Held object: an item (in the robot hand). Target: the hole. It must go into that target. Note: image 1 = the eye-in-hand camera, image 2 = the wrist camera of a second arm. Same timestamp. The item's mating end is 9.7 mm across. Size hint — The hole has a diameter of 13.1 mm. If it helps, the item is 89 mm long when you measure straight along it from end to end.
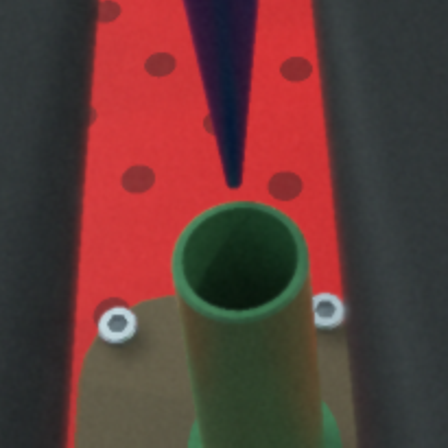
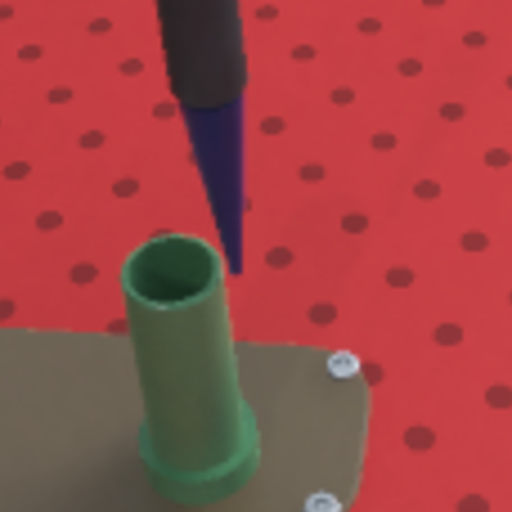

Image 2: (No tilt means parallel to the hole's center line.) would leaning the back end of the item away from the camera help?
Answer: yes

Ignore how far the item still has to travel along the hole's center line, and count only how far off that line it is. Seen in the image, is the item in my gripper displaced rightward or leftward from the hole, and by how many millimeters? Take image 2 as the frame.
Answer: Rightward, 9.6 mm

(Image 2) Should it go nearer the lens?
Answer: No

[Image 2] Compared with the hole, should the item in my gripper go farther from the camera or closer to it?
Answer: It should go farther from the camera.
